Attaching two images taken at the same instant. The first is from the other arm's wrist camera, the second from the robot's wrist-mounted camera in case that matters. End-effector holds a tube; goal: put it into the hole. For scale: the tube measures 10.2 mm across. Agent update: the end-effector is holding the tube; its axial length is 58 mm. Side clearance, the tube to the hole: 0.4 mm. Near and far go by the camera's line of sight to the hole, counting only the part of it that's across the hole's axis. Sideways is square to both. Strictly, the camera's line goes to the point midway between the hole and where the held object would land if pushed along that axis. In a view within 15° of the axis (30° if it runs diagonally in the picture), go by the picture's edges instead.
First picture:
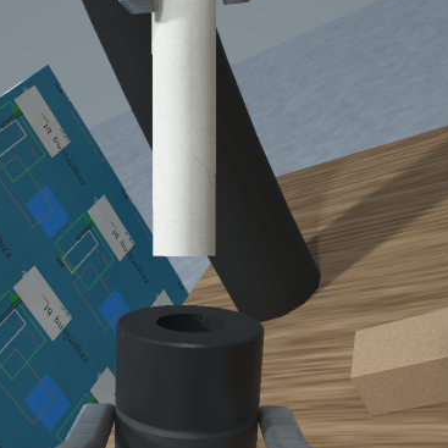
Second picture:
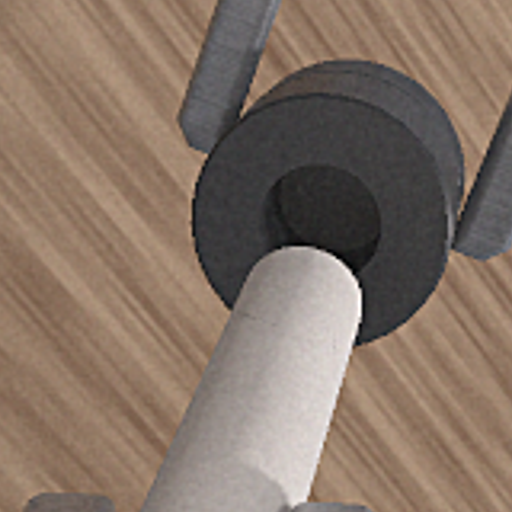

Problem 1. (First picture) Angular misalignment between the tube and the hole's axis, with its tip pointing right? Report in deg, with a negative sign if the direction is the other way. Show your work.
Tip at (184, 255)
30 mm back along its center line: (184, 67)
If it were straight, that would be at (191, 62)
The difference has a component of 7.1 px left
At about 6.38 px/mm, that's 7.1 / 6.38 = 1.1 mm
Its tail end leans asin(1.1 / 30) = 2° that way, so its tip points right
Final answer: +2

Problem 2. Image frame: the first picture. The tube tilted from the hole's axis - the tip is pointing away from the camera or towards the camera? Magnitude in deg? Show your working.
If it were straight, the tube would be seen about 80° from end-on
It's seen about 88° from end-on
Its tail end leans 88 - 80 = 8° away from the camera, so its tip points towards the camera
Final answer: Towards, 8°

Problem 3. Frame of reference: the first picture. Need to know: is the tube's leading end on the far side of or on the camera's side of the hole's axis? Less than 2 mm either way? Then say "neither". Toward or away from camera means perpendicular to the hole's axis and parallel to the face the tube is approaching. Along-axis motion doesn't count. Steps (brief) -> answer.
The first picture: tip at (184, 255), hole at (190, 322)
The second picture: tip at (302, 302), hole at (320, 224)
Let g be the gap along the axis, d the offset away from the first picture's camera, and s the offset to the right in the first picture
s ≈ -1.4 mm
In the first picture it looks 10.9 mm out along the axis: 0.96 g + 0.27 d = 10.9
In the second picture it looks 6.4 mm out along the axis: 0.26 g + 0.96 d + 0.14 s = 6.4
Solving: g = 10.2 mm, d = 4.1 mm
Final answer: Far side
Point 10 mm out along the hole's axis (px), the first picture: (192, 261)
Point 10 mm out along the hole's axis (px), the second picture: (304, 251)
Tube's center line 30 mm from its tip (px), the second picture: (236, 478)
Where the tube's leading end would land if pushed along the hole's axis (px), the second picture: (318, 272)
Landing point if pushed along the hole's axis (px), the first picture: (182, 315)

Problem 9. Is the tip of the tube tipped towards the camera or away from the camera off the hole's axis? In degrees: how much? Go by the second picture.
Towards, 8°

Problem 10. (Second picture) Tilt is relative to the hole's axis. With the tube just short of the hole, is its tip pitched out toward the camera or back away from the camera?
Out toward the camera
